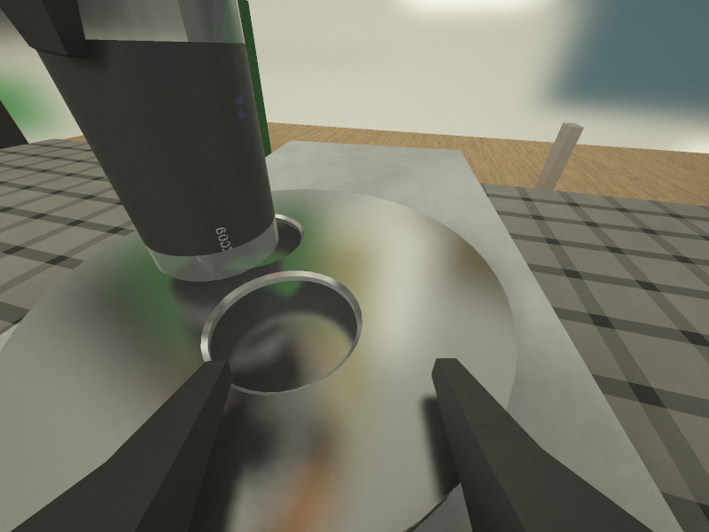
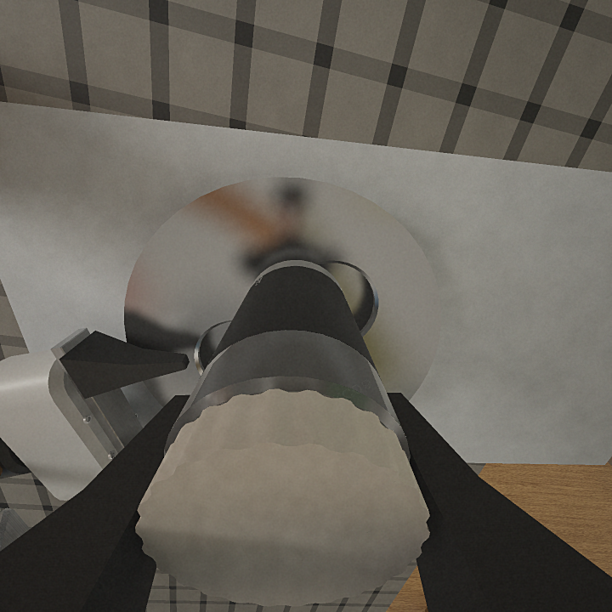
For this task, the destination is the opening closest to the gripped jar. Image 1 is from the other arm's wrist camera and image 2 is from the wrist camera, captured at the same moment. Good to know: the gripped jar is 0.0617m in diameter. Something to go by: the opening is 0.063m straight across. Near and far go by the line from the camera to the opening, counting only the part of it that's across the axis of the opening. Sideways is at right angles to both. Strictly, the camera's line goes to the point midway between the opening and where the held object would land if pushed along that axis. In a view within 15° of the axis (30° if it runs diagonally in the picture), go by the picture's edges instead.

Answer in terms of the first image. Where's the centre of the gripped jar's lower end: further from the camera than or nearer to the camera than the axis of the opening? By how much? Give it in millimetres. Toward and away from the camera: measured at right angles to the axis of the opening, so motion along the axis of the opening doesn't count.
17.0 mm nearer

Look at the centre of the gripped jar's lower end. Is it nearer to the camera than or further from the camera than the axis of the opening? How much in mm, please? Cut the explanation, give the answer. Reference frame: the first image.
17.0 mm nearer

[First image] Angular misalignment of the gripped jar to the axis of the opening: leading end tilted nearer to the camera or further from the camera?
further
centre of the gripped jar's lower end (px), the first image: x=221, y=245
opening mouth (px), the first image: x=250, y=236
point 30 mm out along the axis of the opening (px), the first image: x=239, y=191
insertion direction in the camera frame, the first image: [-0.01, 0.80, 0.60]
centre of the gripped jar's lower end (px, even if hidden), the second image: x=296, y=306
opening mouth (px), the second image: x=330, y=309
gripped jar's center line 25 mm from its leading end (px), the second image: x=295, y=324
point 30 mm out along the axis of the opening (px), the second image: x=337, y=330
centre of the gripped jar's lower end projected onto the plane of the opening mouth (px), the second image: x=296, y=302
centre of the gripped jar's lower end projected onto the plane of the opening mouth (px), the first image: x=225, y=257
